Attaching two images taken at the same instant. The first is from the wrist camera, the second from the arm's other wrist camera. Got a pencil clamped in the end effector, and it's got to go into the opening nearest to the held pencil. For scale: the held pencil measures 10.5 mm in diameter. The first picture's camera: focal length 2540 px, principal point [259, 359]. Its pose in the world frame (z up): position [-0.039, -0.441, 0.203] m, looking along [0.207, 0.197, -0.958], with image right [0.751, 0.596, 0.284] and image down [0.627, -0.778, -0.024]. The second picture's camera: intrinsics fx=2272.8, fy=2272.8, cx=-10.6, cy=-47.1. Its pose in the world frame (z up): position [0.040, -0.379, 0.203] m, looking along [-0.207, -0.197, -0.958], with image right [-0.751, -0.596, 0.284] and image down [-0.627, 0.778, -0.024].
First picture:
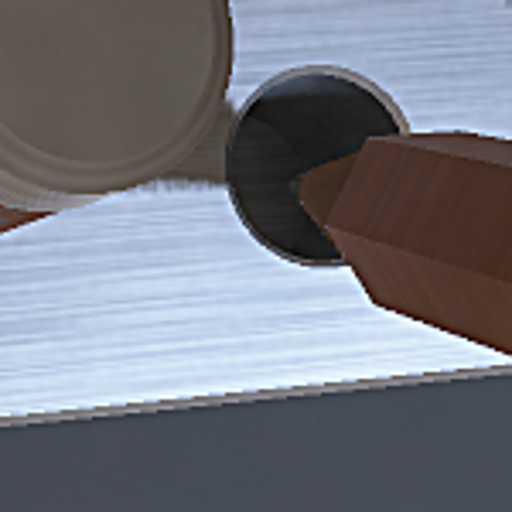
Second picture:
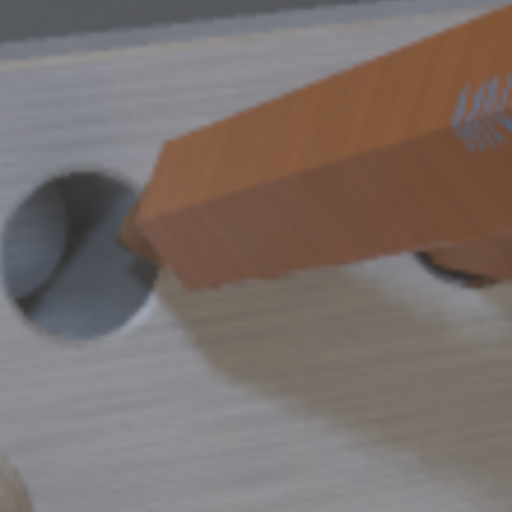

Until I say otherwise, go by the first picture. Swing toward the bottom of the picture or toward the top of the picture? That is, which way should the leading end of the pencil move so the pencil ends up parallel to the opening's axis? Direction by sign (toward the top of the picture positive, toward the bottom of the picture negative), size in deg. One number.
-11
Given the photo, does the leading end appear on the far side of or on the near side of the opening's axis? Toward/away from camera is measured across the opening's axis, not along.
Near side
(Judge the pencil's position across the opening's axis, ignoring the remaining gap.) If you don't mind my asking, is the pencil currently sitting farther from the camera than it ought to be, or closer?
closer
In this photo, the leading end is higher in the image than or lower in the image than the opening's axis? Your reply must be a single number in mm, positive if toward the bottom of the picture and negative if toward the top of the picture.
0.6
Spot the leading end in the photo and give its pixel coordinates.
[297, 184]
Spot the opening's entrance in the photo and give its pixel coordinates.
[322, 166]
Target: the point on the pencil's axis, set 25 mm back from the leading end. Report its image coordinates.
[456, 228]
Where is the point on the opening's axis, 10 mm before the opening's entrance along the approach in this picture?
[375, 149]
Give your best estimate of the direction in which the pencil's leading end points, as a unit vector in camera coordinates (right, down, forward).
[-0.32, -0.16, 0.93]
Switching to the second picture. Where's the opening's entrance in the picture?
[85, 256]
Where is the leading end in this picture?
[122, 238]
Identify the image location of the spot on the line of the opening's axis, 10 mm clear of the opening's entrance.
[134, 272]
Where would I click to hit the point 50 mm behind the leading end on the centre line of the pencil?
[428, 149]
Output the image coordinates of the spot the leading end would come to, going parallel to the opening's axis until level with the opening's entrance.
[114, 236]
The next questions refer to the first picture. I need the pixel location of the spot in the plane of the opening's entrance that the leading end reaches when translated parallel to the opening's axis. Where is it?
[289, 187]
